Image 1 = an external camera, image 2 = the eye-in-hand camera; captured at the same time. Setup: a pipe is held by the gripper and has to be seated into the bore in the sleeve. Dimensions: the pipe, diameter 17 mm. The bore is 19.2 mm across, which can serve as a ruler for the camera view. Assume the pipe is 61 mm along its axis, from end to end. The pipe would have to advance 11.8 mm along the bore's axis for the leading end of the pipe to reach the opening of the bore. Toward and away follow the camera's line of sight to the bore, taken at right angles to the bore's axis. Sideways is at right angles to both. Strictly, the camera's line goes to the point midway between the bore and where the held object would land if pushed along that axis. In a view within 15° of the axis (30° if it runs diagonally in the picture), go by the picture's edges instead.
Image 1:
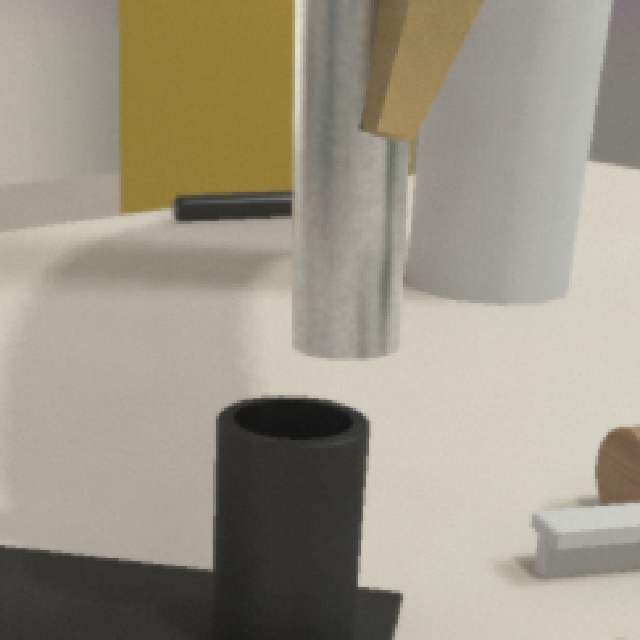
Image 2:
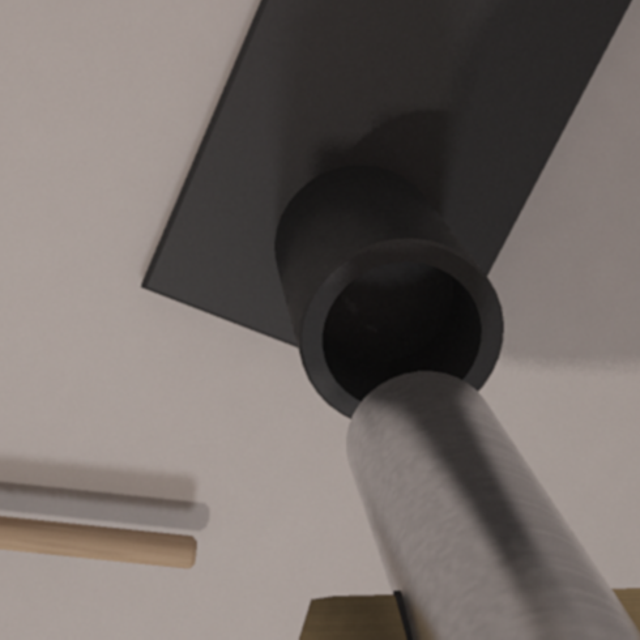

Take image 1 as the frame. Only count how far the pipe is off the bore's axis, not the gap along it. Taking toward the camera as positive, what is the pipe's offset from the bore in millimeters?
-3 mm

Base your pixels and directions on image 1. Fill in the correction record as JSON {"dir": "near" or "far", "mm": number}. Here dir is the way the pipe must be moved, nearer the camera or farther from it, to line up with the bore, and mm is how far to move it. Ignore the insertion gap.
{"dir": "near", "mm": 3}

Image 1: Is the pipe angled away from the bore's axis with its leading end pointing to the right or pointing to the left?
Right

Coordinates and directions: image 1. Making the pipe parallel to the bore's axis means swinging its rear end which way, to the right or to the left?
Right

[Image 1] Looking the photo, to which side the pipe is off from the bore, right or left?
Right

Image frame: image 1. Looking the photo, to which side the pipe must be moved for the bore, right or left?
Left
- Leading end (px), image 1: (345, 344)
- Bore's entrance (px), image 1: (293, 419)
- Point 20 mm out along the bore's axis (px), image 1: (299, 294)
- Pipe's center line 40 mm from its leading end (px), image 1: (353, 70)
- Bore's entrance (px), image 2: (401, 337)
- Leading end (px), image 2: (421, 442)
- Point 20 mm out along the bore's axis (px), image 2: (436, 408)
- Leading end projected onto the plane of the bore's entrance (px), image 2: (402, 398)
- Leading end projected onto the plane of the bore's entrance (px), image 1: (341, 416)
